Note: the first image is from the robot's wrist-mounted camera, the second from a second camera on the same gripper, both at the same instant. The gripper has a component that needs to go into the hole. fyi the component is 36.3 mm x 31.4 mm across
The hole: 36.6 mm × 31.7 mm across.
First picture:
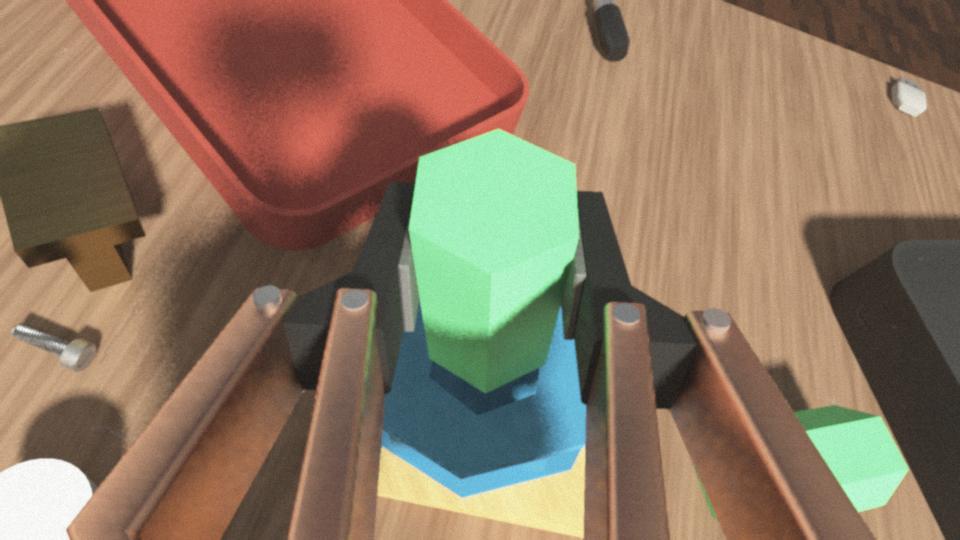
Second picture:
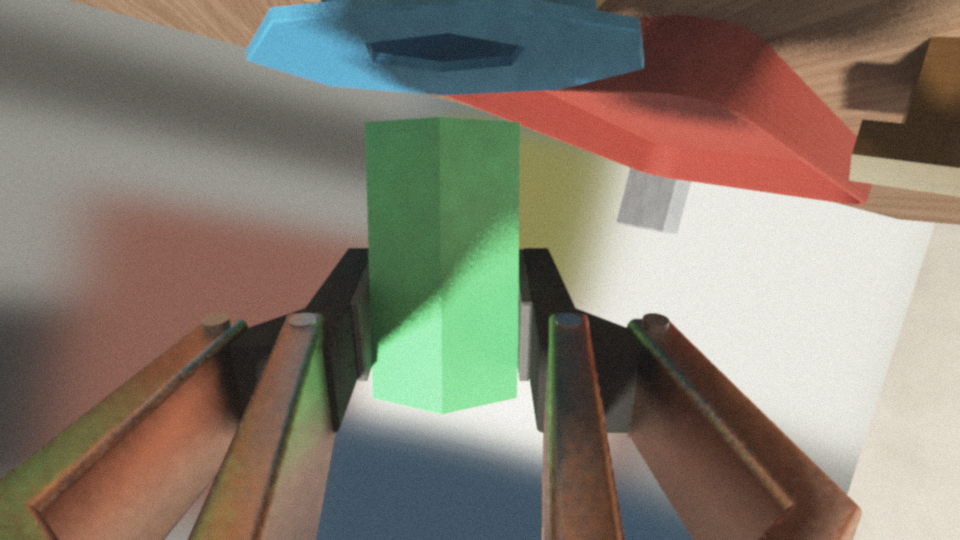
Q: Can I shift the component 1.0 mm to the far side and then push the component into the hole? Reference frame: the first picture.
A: No. That move goes the wrong way. Turn the component 6° clockwise, as seen from its rear end. Move the component 1.0 mm to the near side. Then push it straight in.

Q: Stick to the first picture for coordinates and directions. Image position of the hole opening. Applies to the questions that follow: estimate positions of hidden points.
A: [487, 356]

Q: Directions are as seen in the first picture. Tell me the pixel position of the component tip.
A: [488, 331]

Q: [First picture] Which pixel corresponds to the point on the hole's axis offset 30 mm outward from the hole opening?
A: [489, 307]

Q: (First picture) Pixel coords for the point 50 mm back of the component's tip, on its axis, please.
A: [494, 221]

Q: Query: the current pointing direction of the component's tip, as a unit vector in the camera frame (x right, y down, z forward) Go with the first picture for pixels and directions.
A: [-0.01, 0.54, 0.84]

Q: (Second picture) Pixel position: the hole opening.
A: [444, 55]

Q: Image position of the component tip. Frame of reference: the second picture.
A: [445, 126]

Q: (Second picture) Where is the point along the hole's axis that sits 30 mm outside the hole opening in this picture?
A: [445, 197]

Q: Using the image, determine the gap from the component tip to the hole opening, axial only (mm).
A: 14.7 mm

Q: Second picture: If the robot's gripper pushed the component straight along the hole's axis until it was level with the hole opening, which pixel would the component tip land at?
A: [444, 56]

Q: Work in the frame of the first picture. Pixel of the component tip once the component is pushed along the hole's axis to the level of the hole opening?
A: [487, 353]
